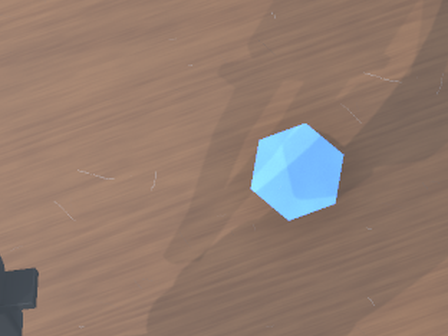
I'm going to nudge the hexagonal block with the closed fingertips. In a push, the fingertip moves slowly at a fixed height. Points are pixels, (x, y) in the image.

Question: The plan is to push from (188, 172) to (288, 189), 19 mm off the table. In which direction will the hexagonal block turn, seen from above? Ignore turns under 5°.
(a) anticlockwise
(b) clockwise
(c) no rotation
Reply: a
